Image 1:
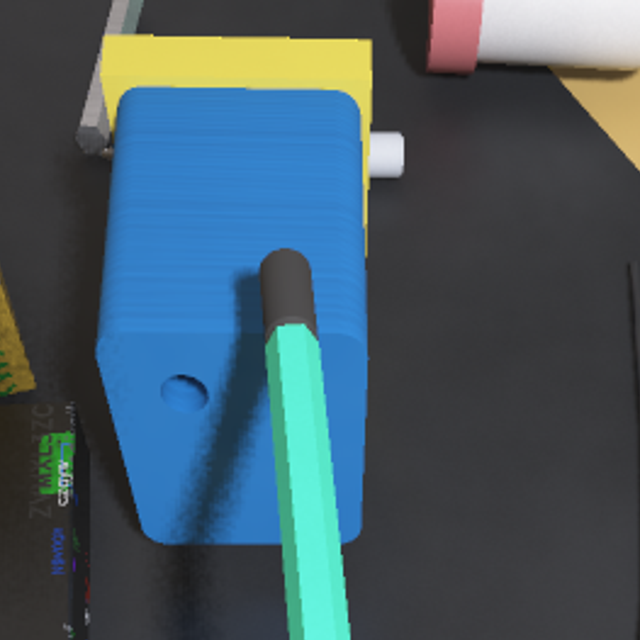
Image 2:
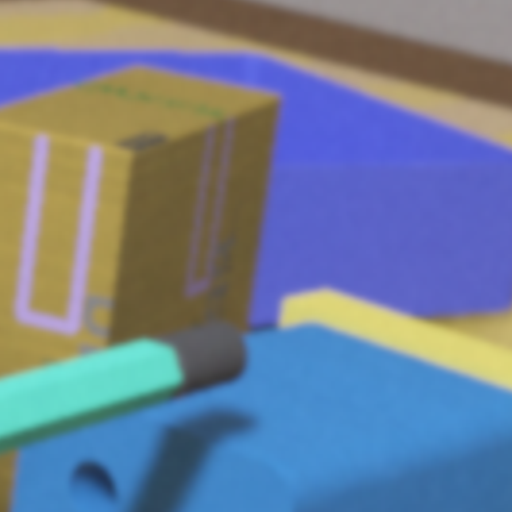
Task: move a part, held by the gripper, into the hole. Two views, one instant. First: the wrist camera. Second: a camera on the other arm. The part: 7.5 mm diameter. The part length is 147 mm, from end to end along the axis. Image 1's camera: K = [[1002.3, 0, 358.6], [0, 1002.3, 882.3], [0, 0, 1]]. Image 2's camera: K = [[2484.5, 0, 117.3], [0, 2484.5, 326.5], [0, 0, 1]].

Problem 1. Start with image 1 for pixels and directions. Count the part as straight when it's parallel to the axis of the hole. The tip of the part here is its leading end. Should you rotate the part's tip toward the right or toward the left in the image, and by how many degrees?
Toward the right, 4°
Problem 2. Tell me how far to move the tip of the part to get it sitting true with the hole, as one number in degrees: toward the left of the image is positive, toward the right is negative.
-4°
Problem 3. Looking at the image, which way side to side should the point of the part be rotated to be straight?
Right
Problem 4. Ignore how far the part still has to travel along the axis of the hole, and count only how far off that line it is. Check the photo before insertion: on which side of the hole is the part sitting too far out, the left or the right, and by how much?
The right, 14.8 mm
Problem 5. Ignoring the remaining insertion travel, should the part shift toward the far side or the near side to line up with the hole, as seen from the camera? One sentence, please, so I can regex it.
It should shift toward the far side.
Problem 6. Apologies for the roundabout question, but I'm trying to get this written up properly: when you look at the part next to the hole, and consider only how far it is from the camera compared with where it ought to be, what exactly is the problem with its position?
It's too close to the camera
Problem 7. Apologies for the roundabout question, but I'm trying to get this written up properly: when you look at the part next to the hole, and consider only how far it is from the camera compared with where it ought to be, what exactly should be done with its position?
Move it farther from the camera
